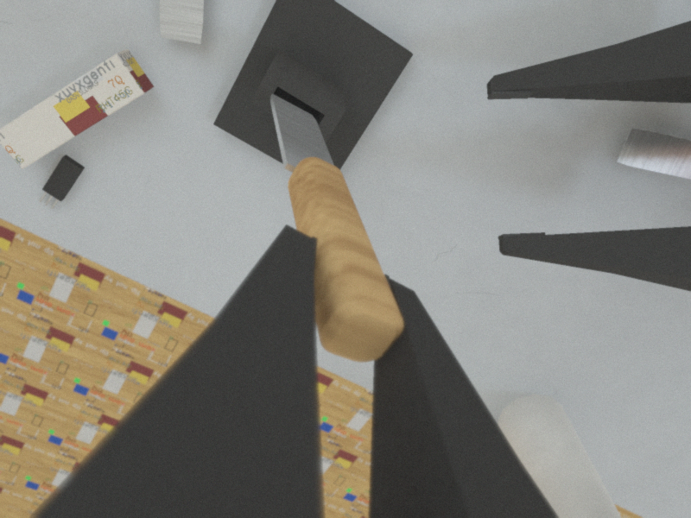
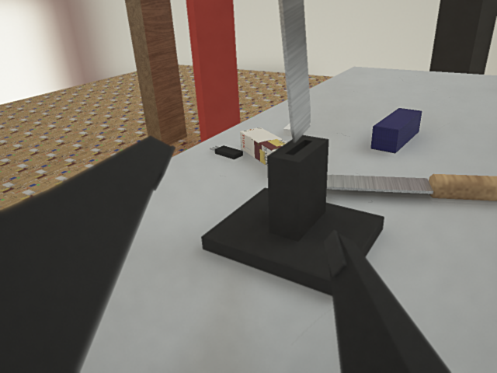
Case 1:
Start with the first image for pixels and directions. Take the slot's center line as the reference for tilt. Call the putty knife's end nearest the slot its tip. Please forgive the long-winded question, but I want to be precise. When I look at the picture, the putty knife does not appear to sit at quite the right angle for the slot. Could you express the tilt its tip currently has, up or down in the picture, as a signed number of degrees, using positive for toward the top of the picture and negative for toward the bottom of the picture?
+6°

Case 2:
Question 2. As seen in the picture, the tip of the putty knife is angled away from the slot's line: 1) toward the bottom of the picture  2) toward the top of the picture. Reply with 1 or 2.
2

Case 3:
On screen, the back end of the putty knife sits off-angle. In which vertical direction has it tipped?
Down

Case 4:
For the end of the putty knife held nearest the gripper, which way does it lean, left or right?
right

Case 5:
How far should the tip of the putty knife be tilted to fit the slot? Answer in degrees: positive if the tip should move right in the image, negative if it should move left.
+9°

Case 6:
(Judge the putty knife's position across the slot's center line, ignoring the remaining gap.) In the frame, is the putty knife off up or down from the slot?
up

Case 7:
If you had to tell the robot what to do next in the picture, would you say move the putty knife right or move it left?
I'd say move it right.

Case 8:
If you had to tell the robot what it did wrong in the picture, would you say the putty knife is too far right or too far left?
I'd say it's too far left.

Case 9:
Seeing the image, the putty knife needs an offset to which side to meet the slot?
The right
